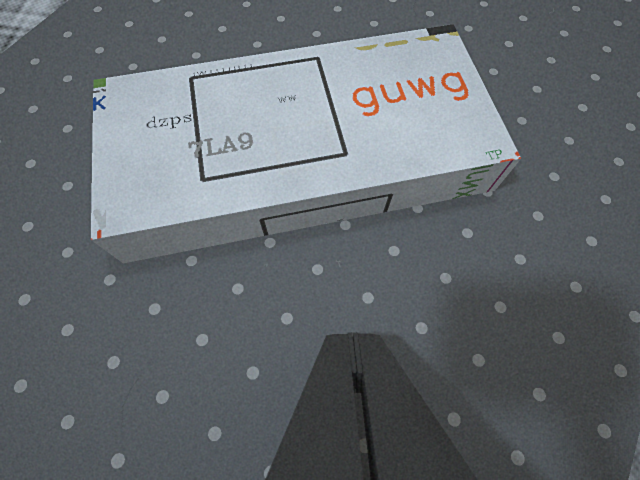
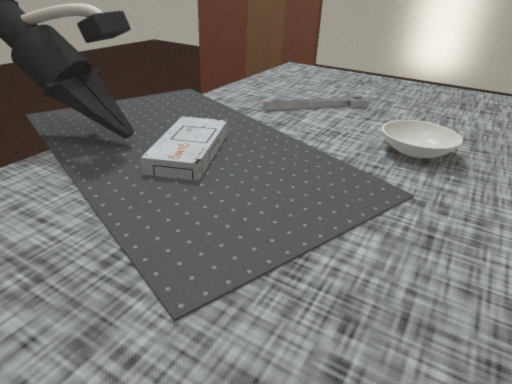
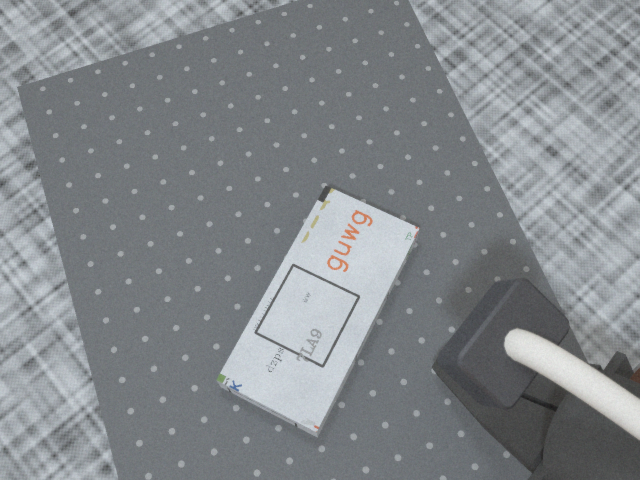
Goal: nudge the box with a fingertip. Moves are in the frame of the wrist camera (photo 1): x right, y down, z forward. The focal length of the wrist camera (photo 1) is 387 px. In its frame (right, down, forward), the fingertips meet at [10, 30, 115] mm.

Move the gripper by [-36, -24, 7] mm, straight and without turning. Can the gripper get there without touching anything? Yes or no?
Yes

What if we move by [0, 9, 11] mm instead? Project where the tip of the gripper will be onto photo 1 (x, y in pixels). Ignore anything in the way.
[348, 361]

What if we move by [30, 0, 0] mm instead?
[454, 342]

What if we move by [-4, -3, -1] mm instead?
[340, 334]

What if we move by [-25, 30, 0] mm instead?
[268, 443]

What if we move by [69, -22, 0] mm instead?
[584, 269]
